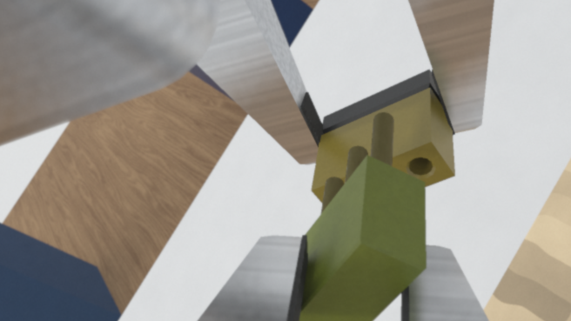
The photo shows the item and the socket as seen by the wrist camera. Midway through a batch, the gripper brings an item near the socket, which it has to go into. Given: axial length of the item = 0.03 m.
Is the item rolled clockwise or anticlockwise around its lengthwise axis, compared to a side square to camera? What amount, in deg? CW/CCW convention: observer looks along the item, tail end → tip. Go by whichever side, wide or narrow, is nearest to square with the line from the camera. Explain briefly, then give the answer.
Across its tip, its midline runs from x=350, y=149 to x=366, y=156
Square to the camera, that would run from x=349, y=152 to x=367, y=154
So it's rolled about 25° clockwise
Final answer: 25 degrees clockwise

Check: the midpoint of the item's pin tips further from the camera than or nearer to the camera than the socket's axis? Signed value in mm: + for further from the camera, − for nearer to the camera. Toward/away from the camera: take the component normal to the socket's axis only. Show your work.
Tip at x=358, y=153, socket at x=381, y=183
Gap along the axis ≈ 8.0 mm
Pushed straight in, it lands at x=361, y=122
Its miss has a component of 59.4 px nearer to the camera
Scale that way ≈ 4.3 px/mm
Offset = 59.4 / 4.3 = 13.8 mm
Final answer: -13.8

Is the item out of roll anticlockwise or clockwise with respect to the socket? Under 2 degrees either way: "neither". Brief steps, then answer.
Across its tip, its midline runs from x=350, y=149 to x=366, y=156
Matched to the socket, that would run from x=353, y=147 to x=362, y=159
So it's rolled about 29° anticlockwise
Final answer: Anticlockwise

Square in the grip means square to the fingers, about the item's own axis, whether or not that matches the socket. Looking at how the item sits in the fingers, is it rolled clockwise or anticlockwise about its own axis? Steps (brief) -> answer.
Across its tip, its midline runs from x=350, y=149 to x=366, y=156
Square in the fingers, that would run from x=349, y=152 to x=367, y=153
So it's rolled about 28° clockwise
Final answer: Clockwise

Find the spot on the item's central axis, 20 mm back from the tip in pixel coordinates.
x=348, y=248

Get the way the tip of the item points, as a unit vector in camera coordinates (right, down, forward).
[0.09, -0.60, 0.79]

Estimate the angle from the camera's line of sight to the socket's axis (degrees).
43

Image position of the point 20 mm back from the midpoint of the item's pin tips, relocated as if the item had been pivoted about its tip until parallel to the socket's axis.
x=348, y=248

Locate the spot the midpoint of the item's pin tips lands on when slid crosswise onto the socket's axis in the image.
x=379, y=215
